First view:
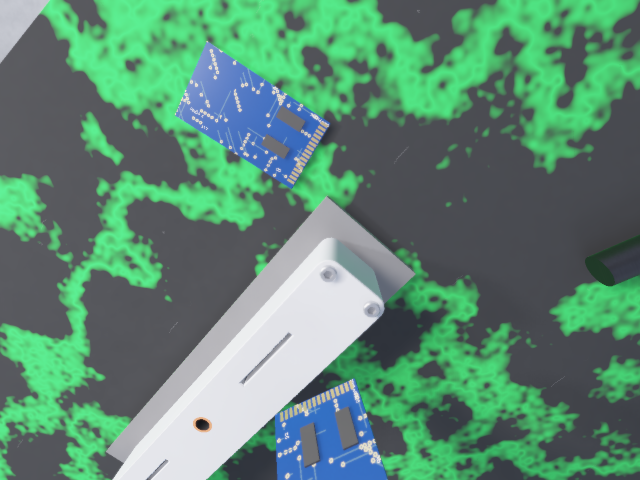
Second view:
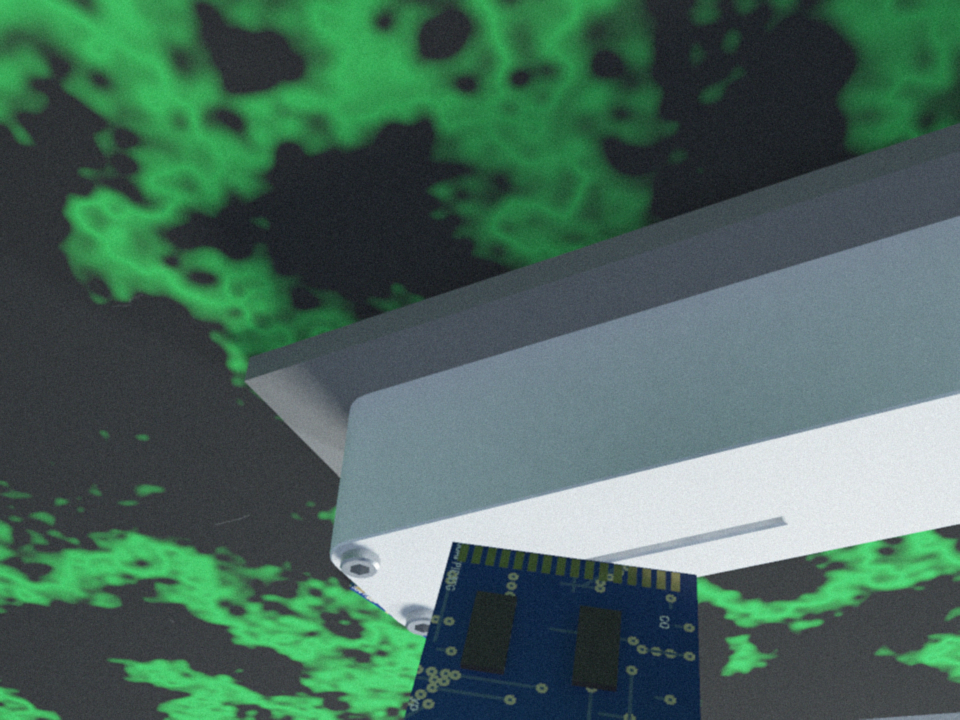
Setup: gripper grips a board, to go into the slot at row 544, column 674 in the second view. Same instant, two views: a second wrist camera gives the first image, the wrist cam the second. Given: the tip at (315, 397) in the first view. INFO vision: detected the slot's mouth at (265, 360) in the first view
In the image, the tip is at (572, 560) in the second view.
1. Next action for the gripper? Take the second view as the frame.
Tilt the board's back end 6° right and 17° farther from the camera, pivoting on its tip. Twist it 25° counterclockwise, as seen from its back end. Shift the board 15.5 mm right and 17.8 mm farther from the camera. Then guide it straight in.
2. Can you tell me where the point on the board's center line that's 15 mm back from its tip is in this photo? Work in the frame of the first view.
(322, 436)
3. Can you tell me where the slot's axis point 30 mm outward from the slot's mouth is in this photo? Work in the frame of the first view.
(243, 420)
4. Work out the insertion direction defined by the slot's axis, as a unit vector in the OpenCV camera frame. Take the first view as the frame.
[0.06, -0.27, 0.96]
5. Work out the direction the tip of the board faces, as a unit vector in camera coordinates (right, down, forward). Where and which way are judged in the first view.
[-0.19, -0.44, 0.88]
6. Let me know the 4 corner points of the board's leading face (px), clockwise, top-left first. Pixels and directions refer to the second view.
(452, 540), (697, 573), (695, 581), (452, 548)
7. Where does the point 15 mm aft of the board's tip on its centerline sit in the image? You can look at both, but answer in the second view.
(562, 641)
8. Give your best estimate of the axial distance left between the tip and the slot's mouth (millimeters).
12.2
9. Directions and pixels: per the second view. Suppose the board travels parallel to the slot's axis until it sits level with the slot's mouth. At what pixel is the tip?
(569, 489)
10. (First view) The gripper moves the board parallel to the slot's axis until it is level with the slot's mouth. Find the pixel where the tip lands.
(317, 374)
